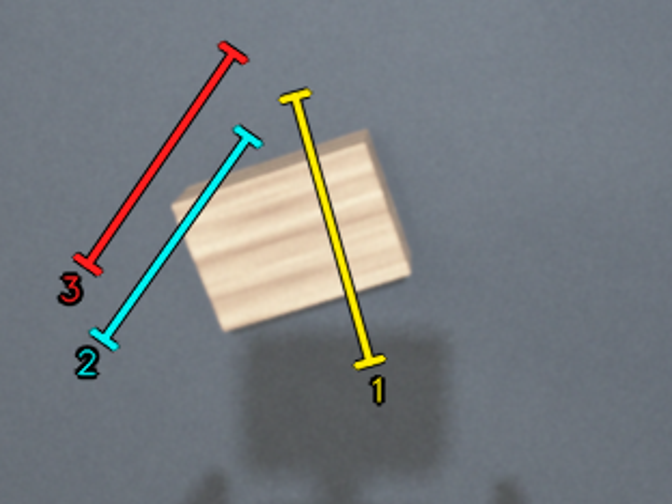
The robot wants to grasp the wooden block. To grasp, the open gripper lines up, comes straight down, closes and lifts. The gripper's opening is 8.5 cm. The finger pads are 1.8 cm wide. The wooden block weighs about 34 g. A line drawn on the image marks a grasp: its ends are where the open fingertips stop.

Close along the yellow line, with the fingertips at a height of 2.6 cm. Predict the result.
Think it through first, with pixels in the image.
Open fingertips: (295, 96) and (369, 362)
Way in: clear.
Between the pads: nothing. They close 0.4 cm short of it.
Answer: The fingers miss it, and close on air.
